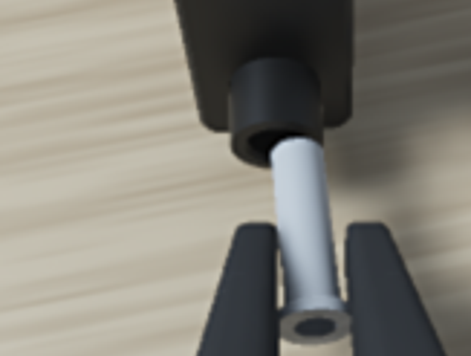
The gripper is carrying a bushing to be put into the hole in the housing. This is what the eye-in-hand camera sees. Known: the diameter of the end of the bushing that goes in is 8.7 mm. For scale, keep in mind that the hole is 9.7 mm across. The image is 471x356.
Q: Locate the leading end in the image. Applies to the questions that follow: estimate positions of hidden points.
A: [297, 154]

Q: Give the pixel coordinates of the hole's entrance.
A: [276, 146]

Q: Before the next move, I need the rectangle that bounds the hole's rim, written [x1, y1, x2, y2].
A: [248, 131, 304, 160]

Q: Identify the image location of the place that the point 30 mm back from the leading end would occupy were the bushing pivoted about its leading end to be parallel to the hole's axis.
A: [304, 329]

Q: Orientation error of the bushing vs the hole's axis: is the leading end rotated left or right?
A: left

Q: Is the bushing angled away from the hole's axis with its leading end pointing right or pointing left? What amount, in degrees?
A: left, 3°

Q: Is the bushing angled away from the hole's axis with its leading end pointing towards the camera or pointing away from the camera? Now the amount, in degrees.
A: away, 5°

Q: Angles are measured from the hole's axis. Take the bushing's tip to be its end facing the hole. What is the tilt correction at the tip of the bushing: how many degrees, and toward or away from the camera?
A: 5° toward the camera

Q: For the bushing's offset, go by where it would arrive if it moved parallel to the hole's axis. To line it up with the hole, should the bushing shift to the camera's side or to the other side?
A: the other side

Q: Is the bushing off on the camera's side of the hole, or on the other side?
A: the camera's side
